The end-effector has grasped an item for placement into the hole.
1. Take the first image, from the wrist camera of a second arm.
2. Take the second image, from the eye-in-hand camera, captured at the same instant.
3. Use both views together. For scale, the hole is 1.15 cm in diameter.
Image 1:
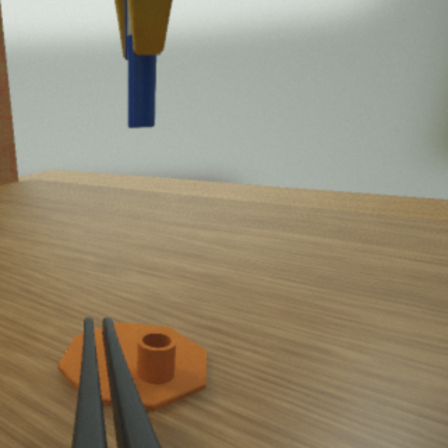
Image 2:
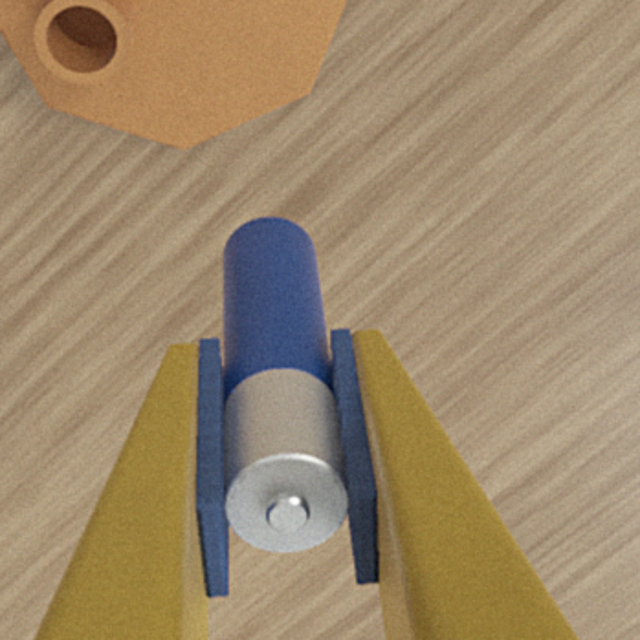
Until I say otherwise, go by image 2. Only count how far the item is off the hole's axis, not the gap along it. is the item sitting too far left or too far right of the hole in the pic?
too far right
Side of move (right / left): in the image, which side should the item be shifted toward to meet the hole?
Left
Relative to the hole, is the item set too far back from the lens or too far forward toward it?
Too far forward toward the lens, 5.6 mm.
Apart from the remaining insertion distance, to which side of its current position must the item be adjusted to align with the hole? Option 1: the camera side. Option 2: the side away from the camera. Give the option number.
2
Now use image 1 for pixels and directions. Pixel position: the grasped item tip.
[141, 127]
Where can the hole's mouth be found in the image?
[156, 340]
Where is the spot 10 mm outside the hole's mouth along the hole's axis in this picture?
[157, 318]
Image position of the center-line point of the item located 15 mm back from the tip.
[141, 84]
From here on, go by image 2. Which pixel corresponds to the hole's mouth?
[81, 40]
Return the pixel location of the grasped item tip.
[269, 256]
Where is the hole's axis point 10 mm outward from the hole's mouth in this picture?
[76, 61]
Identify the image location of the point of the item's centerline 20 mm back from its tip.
[276, 352]
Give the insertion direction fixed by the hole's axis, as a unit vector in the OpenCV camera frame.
[-0.09, -0.51, 0.86]
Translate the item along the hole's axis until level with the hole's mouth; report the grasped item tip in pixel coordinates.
[252, 29]
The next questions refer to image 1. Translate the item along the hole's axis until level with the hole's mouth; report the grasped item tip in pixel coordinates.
[138, 310]
